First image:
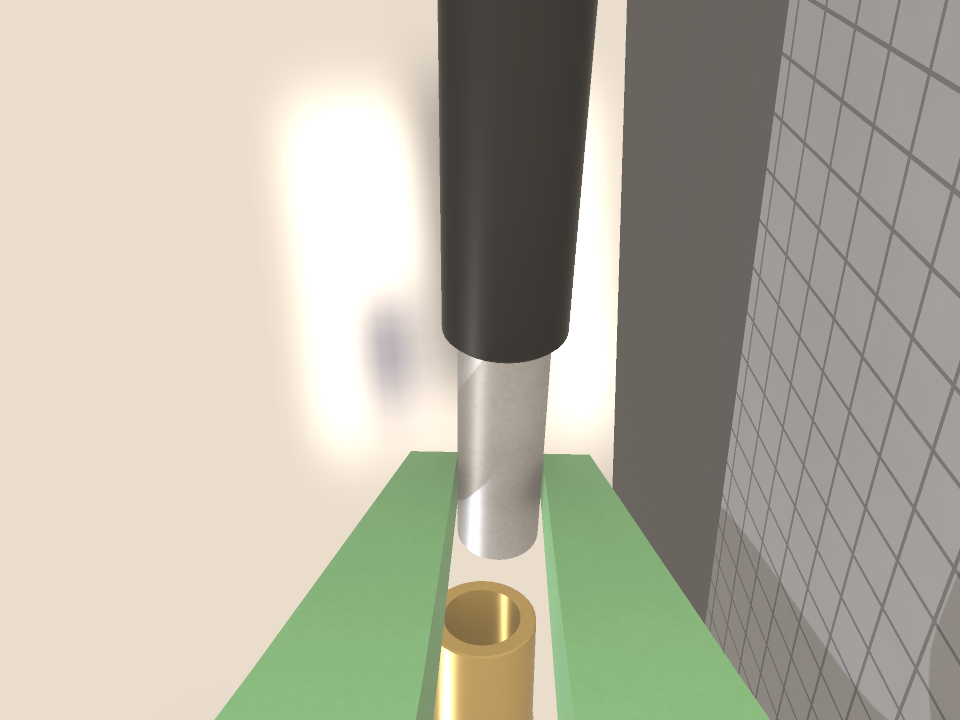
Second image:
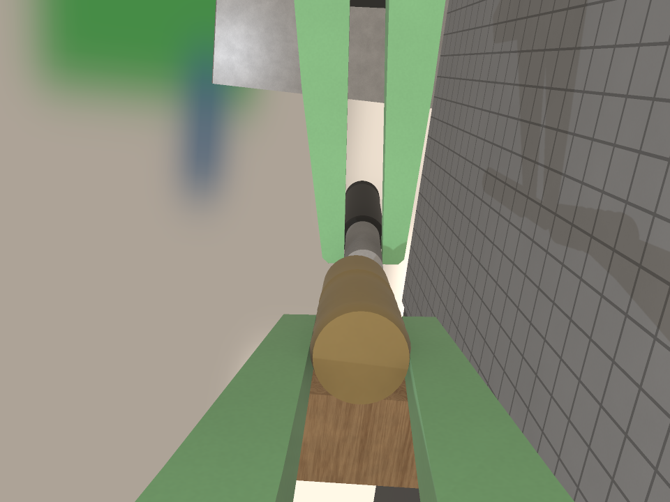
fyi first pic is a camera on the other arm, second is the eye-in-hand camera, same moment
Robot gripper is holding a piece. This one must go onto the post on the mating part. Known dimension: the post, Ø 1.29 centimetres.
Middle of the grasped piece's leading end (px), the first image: (482, 616)
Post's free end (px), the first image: (497, 529)
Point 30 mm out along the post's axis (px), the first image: (493, 646)
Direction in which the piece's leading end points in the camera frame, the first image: [0.00, -0.89, -0.45]
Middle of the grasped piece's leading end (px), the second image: (355, 287)
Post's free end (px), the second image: (363, 268)
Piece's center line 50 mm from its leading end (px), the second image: (359, 337)
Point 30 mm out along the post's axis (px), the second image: (363, 302)
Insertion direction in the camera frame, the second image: [0.04, -0.28, 0.96]
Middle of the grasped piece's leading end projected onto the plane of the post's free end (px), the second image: (356, 265)
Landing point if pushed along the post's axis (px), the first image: (484, 533)

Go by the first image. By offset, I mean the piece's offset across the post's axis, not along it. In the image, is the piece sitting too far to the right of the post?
No

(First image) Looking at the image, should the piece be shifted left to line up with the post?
No

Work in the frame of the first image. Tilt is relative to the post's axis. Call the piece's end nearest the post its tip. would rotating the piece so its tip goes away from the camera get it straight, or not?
no

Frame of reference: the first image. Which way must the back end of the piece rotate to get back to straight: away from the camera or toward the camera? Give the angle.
Away from the camera, 8°

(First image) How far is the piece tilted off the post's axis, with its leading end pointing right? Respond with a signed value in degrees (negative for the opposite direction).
-1

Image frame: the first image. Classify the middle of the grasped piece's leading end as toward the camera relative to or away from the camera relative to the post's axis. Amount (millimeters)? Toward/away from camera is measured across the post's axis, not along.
Toward, 1 mm

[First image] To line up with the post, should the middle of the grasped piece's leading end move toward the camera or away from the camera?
Away

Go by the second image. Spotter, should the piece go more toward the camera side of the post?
No

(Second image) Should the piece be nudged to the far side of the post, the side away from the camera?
Yes
